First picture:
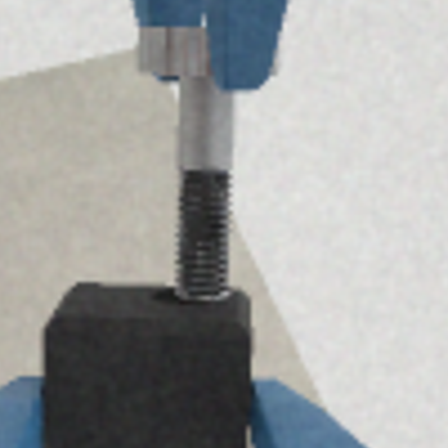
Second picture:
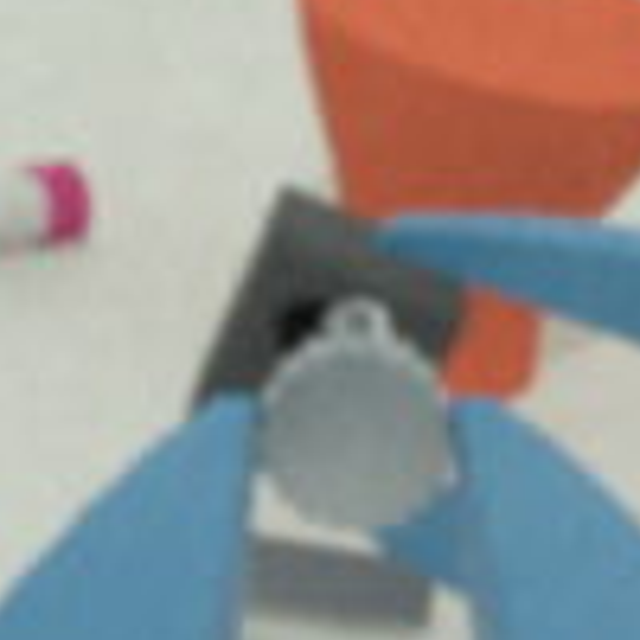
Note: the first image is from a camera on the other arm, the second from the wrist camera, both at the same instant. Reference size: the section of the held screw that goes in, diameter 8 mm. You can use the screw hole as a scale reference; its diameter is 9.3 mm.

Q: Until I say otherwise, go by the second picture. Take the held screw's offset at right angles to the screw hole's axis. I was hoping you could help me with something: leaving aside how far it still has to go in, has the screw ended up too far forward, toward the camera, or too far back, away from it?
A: forward
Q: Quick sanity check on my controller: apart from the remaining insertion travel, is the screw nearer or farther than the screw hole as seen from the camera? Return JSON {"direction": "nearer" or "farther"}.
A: {"direction": "nearer"}
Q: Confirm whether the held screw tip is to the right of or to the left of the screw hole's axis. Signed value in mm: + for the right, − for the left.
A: 6
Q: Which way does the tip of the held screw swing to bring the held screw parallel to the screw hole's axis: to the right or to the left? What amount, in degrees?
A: 0.5 deg left
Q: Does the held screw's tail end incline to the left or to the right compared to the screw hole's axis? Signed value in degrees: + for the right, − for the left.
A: -0.5
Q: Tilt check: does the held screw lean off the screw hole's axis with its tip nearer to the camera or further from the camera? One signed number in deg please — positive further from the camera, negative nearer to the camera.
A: -0.1
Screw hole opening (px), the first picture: [180, 296]
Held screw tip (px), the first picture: [201, 294]
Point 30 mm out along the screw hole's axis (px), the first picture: [186, 86]
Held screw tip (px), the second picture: [358, 331]
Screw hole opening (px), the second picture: [310, 336]
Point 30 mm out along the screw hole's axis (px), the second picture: [303, 423]
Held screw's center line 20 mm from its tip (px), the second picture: [356, 387]
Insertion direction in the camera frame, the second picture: [-0.05, -0.29, 0.96]
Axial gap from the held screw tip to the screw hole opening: 1 mm
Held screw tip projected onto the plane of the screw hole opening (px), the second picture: [357, 328]
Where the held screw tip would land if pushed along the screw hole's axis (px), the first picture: [201, 304]
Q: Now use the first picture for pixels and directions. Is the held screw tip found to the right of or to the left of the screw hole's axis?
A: Right
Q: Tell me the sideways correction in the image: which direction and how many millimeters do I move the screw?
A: Left, 3 mm
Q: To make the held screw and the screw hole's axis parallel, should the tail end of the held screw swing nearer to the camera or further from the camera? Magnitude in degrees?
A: 0.5 deg nearer
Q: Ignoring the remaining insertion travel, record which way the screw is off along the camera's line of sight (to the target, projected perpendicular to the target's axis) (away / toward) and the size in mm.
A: Toward, 5 mm
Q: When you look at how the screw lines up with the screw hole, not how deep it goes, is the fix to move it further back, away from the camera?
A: Yes
